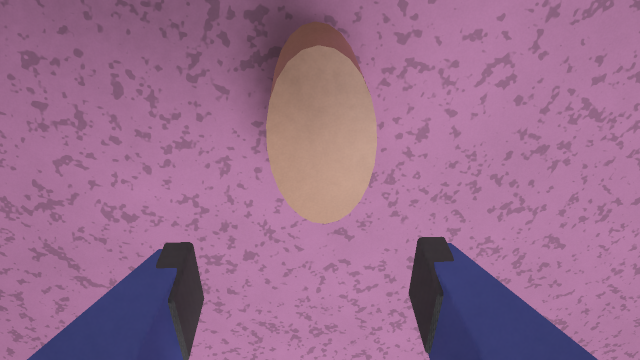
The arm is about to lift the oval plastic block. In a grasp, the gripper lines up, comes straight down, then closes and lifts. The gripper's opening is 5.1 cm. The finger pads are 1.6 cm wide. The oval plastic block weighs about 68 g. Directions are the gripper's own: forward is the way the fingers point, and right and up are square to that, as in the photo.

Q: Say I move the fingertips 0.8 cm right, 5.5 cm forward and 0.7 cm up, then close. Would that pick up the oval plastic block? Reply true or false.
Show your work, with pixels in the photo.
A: Open fingertips: (252, 139) and (400, 137)
Their height above the table: 3.9 cm
Way in: clear.
Between the pads: nothing. They close 0.4 cm short of it.
Answer: false
